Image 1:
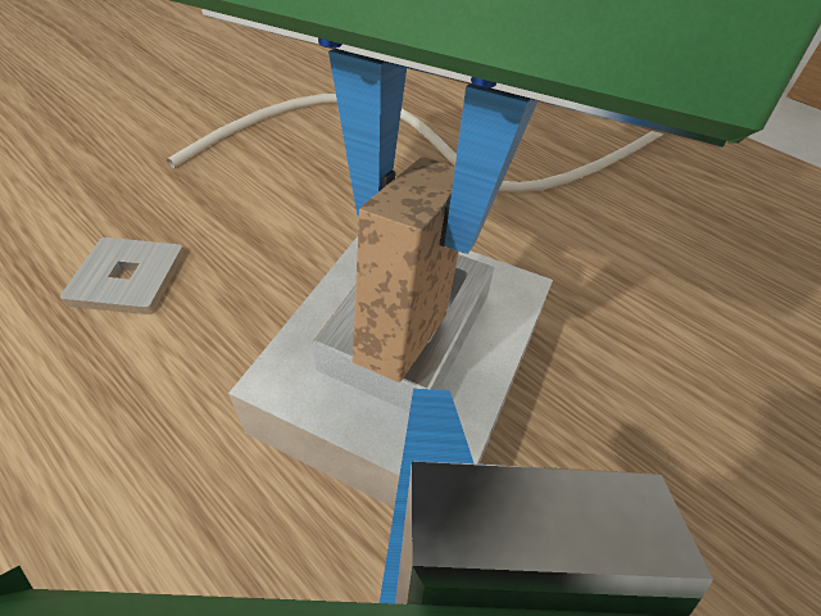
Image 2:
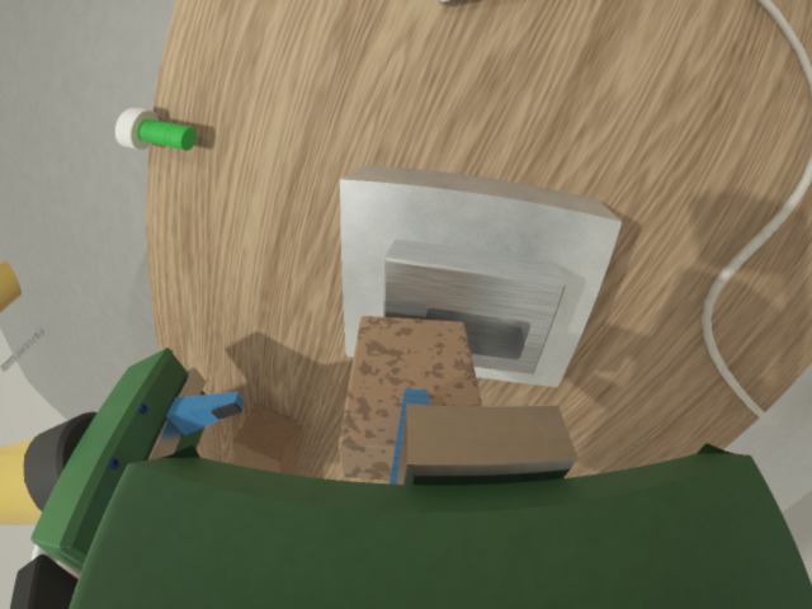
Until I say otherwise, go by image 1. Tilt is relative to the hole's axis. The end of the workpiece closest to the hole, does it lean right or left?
It leans left.
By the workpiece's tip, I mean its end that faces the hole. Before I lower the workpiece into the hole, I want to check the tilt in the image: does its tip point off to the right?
No
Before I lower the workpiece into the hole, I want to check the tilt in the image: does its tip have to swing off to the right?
Yes
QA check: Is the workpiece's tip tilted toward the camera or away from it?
The tip is tilted 9° toward the camera.
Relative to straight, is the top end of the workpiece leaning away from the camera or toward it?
It leans 9 degrees away from the camera.
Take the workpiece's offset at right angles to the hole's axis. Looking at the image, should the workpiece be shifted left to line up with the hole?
No
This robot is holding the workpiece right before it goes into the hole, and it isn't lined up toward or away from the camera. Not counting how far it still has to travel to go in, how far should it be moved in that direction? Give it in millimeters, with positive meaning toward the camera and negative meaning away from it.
-23.0 mm
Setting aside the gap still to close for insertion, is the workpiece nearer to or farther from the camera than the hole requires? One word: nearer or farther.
nearer
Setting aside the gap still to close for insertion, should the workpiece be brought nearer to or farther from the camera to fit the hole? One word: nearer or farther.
farther
